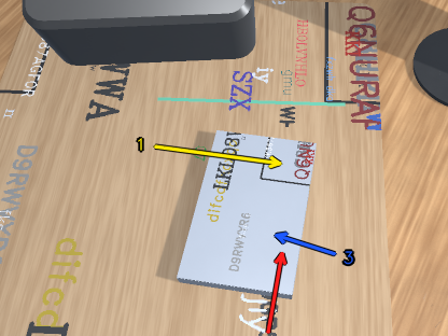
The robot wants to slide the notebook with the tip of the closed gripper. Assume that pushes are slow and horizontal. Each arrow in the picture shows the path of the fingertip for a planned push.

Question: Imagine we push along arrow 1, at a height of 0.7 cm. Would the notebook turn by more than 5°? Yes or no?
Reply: Yes

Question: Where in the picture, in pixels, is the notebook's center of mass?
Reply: (251, 209)

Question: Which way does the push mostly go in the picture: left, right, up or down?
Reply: right
